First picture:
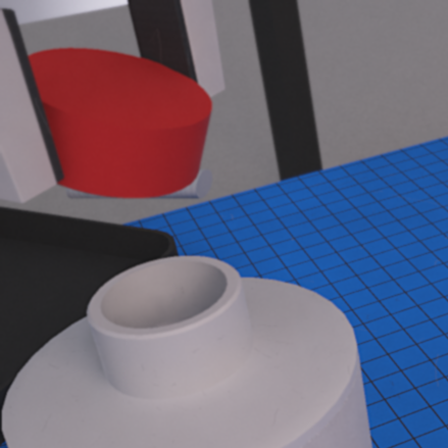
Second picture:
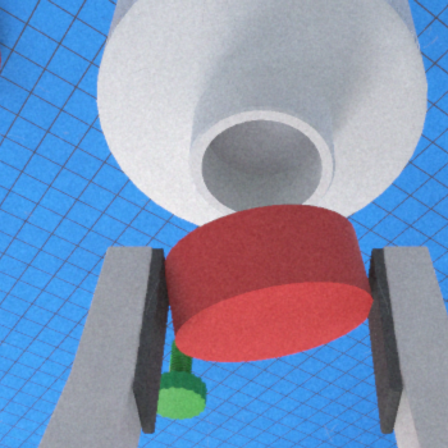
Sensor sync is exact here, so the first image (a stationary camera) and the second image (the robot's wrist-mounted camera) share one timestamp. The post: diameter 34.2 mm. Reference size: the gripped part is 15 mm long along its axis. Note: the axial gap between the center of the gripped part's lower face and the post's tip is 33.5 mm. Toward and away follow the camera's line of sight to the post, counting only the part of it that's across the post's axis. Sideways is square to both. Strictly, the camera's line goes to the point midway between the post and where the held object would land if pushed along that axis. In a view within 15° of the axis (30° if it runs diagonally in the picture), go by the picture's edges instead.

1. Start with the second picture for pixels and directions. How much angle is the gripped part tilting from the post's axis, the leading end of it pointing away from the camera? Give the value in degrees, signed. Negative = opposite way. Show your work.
If it were straight, the gripped part would be seen about 45° from end-on
It's seen about 64° from end-on
Its tail end leans 64 - 45 = 19° further from the camera, so its leading end points nearer to the camera
Answer: -19
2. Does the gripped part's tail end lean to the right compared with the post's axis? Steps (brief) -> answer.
Leading end at [260, 254]
10 mm back along its center line: [270, 300]
If it were straight, that would be at [260, 291]
The difference has a component of 10.1 px to the right
At about 5.27 px/mm, that's 10.1 / 5.27 = 1.9 mm
Its tail end leans asin(1.9 / 10) = 11° that way, so its leading end points to the left
Answer: Yes
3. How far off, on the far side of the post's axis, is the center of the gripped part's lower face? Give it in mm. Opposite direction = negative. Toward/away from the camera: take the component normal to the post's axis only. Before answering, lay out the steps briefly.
The second picture: leading end at [260, 254], post at [261, 170]
The first picture: leading end at [107, 153], post at [164, 292]
Let g be the gap along the axis, d the offset away from the second picture's camera, and s the offset to the right in the second picture
s ≈ -0.2 mm
In the second picture it looks 16.1 mm out along the axis: 0.62 g + 0.78 d = 16.1
In the first picture it looks 31.3 mm out along the axis: 0.87 g - 0.37 d + 0.33 s = 31.3
Solving: g = 33.5 mm, d = -6.0 mm
Answer: -6.0
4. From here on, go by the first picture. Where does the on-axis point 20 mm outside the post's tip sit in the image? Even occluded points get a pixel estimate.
[144, 214]
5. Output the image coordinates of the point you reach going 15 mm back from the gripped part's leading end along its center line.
[117, 87]
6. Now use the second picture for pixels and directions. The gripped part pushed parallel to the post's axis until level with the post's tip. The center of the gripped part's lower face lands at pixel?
[261, 149]
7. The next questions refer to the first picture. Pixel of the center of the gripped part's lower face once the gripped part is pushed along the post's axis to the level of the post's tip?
[144, 288]
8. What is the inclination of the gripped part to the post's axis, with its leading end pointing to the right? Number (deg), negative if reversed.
-21
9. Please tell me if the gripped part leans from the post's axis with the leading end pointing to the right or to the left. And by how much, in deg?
Left, 21 degrees
